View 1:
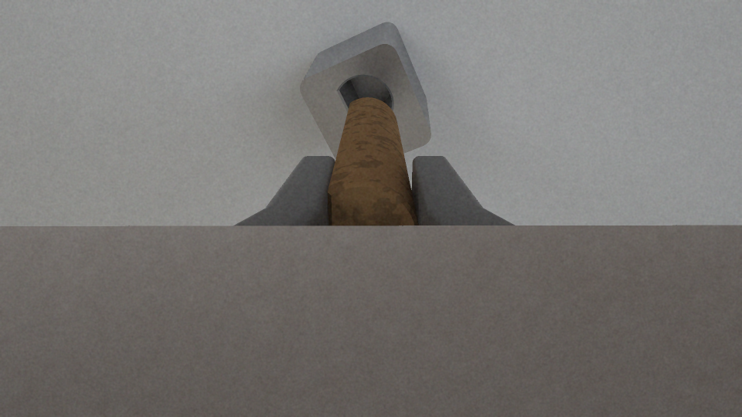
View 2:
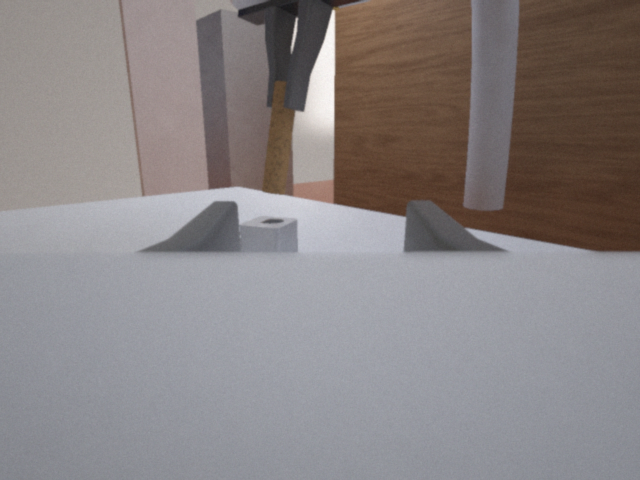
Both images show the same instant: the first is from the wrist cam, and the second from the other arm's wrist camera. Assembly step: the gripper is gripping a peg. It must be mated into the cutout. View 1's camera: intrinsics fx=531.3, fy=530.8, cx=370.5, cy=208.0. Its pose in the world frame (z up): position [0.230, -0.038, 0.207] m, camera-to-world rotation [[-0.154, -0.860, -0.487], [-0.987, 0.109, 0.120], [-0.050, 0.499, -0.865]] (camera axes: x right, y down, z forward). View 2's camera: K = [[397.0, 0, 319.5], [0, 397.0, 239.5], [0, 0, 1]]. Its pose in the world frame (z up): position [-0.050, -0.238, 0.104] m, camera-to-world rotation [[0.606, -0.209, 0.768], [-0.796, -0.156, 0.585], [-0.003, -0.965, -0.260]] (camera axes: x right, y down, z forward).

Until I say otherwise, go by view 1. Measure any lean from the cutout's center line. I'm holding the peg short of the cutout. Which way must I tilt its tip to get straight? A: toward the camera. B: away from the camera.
A

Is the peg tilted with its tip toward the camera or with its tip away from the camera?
It's tilted 10° with its tip away from the camera.

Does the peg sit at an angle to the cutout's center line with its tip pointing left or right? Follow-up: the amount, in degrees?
1° left

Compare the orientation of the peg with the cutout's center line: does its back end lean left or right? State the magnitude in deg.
1° right

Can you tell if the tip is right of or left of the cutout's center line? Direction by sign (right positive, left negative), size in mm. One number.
2.4

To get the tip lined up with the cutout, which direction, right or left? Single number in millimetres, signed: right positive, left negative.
-2.4

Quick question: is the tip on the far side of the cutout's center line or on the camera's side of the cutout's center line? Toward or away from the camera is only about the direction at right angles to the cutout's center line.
Camera's side

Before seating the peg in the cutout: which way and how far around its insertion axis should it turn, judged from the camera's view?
counterclockwise 24°

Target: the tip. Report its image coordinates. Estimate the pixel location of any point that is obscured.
(367, 127)

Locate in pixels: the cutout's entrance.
(363, 104)

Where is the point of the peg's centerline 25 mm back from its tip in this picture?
(366, 147)

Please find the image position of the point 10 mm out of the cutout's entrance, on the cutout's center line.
(361, 114)

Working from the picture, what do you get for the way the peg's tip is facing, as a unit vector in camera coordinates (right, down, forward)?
[0.00, -0.35, 0.94]

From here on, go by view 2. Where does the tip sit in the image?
(273, 193)

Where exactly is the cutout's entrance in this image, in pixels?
(271, 220)

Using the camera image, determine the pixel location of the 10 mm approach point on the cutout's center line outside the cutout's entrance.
(271, 208)

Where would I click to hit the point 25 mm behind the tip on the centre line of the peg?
(277, 160)

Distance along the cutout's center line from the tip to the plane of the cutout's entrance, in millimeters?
22.5 mm

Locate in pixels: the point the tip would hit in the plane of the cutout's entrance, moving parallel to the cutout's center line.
(274, 221)

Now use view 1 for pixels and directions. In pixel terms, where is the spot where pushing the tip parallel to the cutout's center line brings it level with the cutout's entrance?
(371, 102)

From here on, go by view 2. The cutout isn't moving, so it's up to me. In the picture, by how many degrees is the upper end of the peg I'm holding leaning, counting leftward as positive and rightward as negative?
-9°

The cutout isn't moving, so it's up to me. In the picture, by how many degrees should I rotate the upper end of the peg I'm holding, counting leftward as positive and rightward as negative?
9°

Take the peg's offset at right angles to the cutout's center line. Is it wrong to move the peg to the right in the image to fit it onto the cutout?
Yes
